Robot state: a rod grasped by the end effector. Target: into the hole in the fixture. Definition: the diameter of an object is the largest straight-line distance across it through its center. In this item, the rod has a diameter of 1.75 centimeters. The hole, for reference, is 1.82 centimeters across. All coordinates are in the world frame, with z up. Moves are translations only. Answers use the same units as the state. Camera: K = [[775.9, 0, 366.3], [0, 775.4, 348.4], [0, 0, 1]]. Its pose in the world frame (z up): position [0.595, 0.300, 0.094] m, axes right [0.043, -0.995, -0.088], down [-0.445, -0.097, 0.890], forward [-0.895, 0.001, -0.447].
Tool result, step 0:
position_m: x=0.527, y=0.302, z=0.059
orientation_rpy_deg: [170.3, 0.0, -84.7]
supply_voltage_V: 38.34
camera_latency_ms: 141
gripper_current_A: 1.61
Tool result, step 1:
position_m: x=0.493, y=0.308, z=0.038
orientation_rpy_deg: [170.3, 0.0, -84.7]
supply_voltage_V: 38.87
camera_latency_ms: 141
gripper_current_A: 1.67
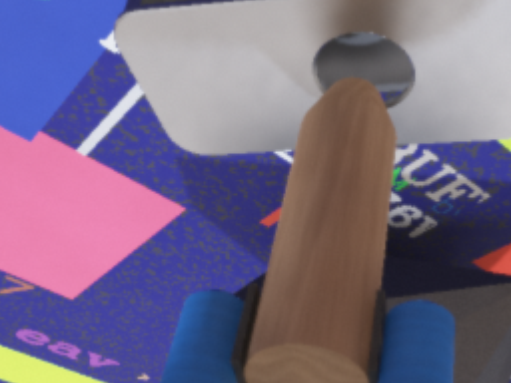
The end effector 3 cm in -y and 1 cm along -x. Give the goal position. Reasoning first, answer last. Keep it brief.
Now at x=0.493, y=0.308, z=0.038
Move by x=-0.010, y=-0.030, z=0.000
x: 0.493 - 0.010 = 0.483
y: 0.308 - 0.030 = 0.278
z: 0.038 + 0.000 = 0.038
Answer: x=0.483, y=0.278, z=0.038
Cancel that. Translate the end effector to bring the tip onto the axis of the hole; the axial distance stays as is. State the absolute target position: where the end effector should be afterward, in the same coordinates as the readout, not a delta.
x=0.496, y=0.307, z=0.038
